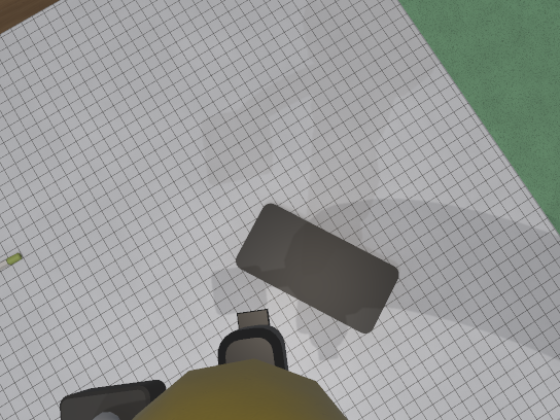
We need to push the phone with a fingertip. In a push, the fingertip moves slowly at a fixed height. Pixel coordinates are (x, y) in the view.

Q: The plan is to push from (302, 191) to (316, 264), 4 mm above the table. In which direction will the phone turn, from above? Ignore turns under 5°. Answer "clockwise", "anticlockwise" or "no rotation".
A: anticlockwise
